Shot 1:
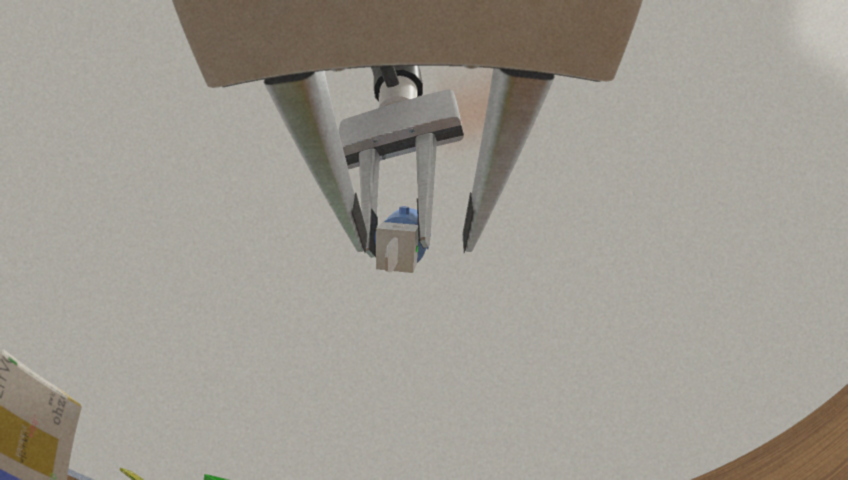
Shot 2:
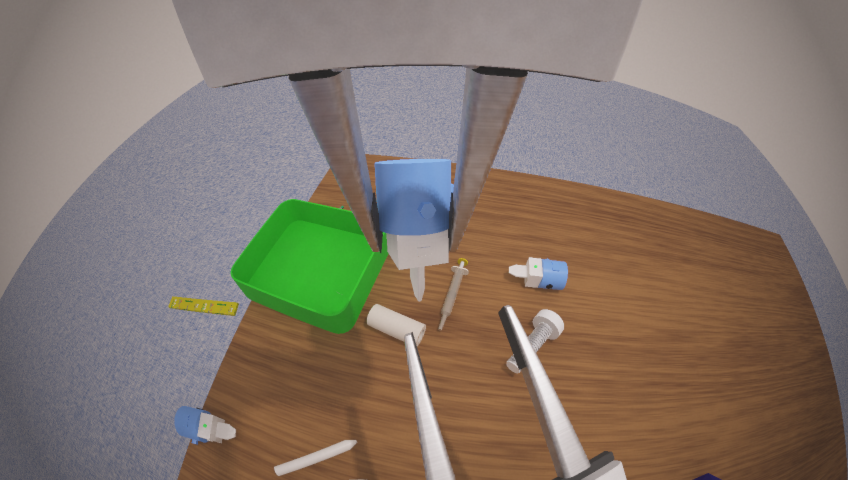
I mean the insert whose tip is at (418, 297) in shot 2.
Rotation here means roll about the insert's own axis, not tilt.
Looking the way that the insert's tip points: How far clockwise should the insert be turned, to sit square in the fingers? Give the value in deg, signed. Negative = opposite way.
+17
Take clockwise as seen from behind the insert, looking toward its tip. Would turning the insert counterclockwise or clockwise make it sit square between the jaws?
Clockwise
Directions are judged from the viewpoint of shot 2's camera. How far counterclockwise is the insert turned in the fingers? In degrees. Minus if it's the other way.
+17
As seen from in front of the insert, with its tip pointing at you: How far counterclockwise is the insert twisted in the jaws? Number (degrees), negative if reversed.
-17
